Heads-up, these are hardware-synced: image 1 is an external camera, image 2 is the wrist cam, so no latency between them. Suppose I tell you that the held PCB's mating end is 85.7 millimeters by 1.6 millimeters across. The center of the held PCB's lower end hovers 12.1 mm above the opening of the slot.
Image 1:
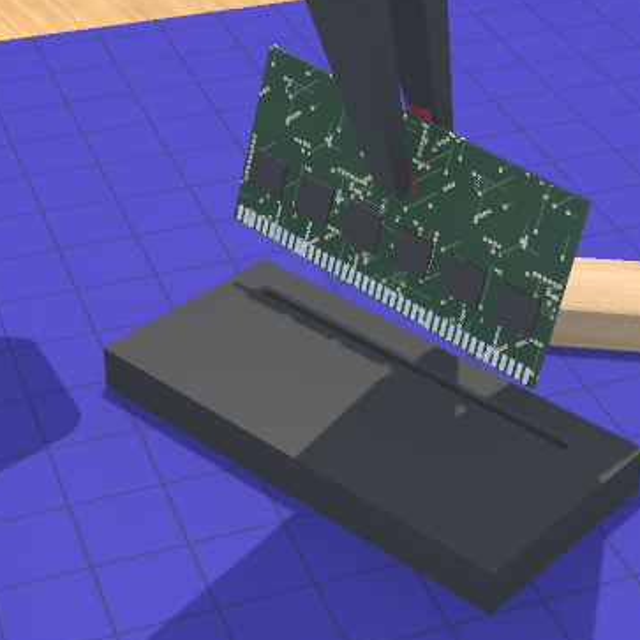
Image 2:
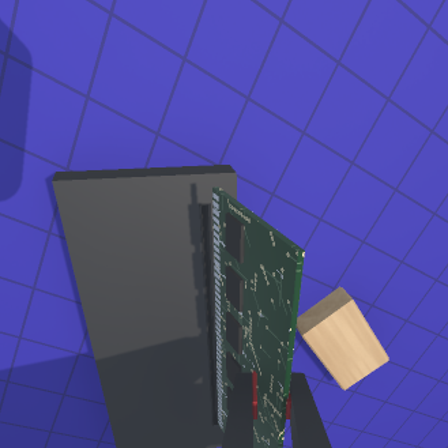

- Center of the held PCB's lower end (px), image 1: [375, 298]
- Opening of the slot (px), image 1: [405, 361]
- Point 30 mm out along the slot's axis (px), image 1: [409, 243]
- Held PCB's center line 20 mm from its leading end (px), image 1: [397, 214]
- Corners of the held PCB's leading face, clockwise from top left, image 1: [239, 221], [244, 220], [527, 383], [523, 385]
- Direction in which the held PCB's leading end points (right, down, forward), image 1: [-0.23, 0.89, 0.39]
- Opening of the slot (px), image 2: [211, 334]
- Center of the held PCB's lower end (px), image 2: [217, 328]
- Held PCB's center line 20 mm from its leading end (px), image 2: [246, 363]
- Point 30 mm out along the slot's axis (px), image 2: [228, 384]
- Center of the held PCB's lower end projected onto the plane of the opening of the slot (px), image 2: [211, 310]
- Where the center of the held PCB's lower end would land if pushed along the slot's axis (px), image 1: [375, 344]
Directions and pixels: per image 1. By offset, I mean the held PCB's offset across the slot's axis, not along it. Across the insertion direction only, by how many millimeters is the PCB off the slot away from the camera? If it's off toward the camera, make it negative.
+6.2 mm
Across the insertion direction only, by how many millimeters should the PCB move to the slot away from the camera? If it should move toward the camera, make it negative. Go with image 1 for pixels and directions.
-6.2 mm
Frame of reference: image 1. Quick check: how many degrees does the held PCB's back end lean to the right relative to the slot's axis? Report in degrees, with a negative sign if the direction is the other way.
11.9
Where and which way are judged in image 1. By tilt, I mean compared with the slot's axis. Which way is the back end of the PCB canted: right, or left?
It's canted right.
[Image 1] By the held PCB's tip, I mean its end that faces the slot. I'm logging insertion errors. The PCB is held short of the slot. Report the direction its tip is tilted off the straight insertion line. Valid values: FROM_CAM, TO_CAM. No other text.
TO_CAM
